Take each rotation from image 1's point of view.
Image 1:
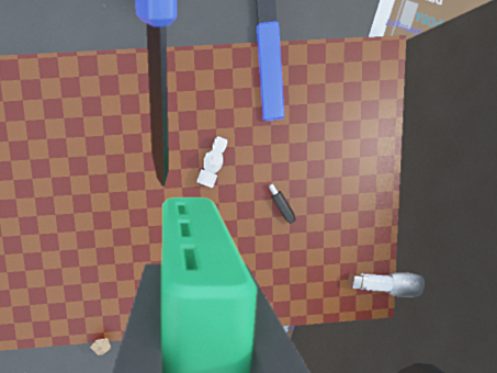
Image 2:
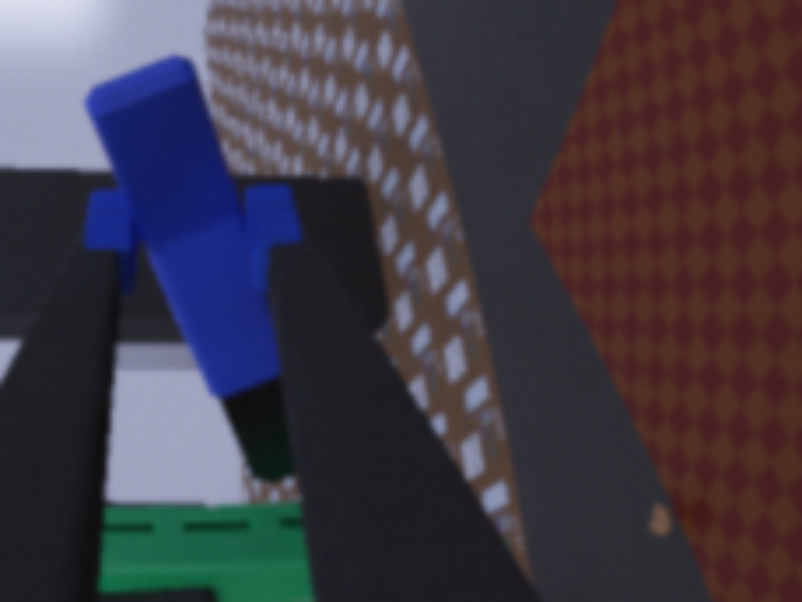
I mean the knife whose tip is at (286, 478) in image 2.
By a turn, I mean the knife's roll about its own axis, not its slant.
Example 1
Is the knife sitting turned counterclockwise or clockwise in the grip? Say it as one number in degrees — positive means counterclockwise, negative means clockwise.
15
